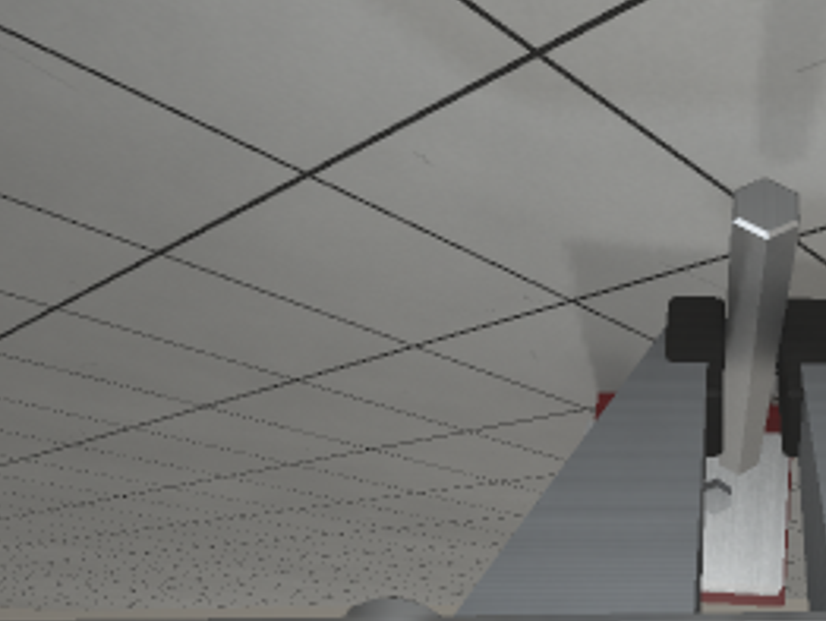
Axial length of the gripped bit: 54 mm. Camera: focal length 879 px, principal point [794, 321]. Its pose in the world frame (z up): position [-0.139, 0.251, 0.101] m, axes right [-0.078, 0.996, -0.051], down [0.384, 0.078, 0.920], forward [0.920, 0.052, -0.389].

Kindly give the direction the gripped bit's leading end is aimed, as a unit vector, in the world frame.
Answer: [0.99, -0.01, 0.12]
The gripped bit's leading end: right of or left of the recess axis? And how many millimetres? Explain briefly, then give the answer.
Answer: Leading end at [738, 454], recess at [714, 496]
Gap along the axis ≈ 41.3 mm
Pushed straight in, it lands at [733, 512]
Its miss has a component of 19.4 px right
Scale that way ≈ 5.73 px/mm
Offset = 19.4 / 5.73 = 3.4 mm
Answer: right, 3.4 mm
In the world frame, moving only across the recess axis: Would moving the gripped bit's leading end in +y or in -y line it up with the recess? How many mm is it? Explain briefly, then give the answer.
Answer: Move right ≈ -3.4 mm, along [0.00, 1.00, -0.05]
Move down in the image ≈ -2.7 mm, along [0.00, 0.05, 1.00]
y: -3.4 × 1.0 + -2.7 × 0.05 = -3.5 mm
Answer: -y, 3.5 mm
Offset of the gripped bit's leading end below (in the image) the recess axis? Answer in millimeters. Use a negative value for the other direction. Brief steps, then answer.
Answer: Leading end at [738, 454], recess at [714, 496]
Gap along the axis ≈ 41.3 mm
Pushed straight in, it lands at [733, 512]
Its miss has a component of 15.7 px down in the image
Scale that way ≈ 5.73 px/mm
Offset = 15.7 / 5.73 = 2.7 mm
Answer: +2.7
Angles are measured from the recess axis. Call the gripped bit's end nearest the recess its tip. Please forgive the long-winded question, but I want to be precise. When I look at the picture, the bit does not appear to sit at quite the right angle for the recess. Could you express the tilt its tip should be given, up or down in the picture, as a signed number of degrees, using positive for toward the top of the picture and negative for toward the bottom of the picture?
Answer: +7°
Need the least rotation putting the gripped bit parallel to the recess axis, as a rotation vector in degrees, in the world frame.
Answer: [0, 7, 1]
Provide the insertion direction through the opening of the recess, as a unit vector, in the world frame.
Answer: [1.00, 0.00, 0.00]
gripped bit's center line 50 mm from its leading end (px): [763, 237]
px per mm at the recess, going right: 5.7
